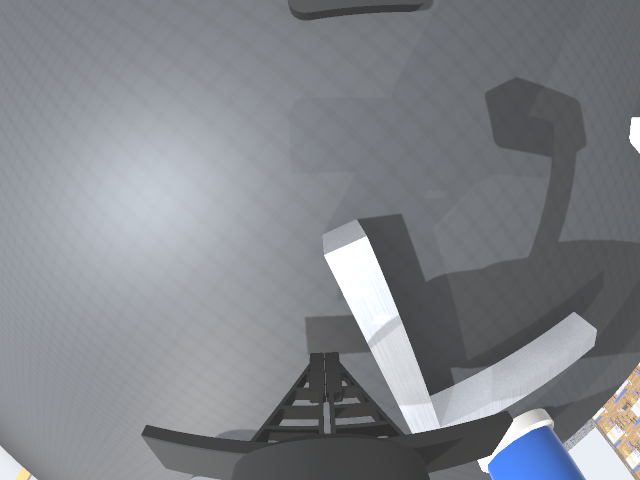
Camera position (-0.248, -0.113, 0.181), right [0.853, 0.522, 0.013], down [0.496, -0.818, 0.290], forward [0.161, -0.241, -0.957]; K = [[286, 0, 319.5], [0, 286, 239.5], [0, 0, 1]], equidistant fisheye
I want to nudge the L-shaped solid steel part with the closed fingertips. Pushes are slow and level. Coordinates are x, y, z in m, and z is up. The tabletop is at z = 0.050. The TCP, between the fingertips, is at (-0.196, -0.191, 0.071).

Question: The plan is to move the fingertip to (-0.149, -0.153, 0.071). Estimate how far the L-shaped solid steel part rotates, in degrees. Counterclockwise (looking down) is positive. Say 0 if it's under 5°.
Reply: -16

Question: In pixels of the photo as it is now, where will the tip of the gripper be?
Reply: (441, 338)

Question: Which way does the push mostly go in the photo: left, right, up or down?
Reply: right

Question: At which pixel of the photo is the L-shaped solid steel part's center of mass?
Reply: (464, 370)

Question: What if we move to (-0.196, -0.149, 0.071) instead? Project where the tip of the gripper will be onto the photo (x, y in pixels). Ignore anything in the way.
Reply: (374, 294)

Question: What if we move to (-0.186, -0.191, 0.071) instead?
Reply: (341, 365)
